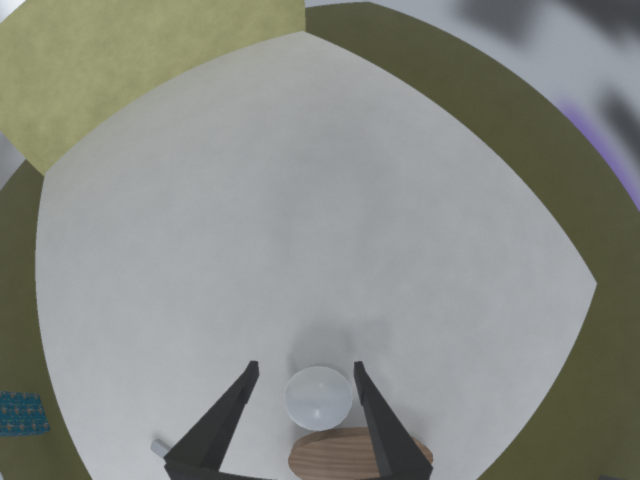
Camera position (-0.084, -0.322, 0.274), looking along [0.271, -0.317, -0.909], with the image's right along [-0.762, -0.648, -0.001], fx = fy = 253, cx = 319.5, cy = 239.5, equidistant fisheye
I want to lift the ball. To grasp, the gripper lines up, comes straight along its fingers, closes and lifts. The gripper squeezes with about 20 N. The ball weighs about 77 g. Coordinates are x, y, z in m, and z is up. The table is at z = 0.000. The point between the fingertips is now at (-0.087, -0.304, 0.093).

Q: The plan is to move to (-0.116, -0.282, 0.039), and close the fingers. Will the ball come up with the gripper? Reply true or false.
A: true
